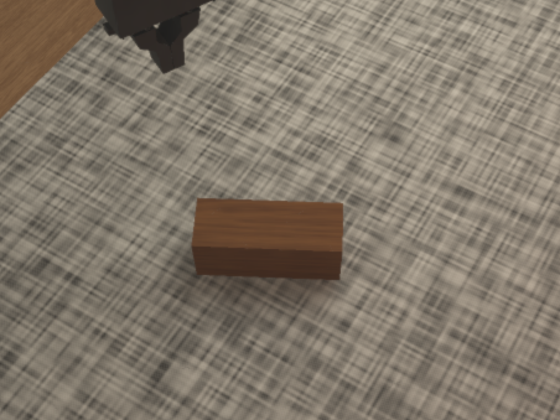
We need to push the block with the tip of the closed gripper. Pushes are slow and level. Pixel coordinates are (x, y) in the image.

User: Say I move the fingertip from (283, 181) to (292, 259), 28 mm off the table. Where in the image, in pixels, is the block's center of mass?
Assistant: (269, 239)

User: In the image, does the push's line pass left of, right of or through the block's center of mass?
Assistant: Right of it

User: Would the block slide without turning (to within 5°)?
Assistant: No.
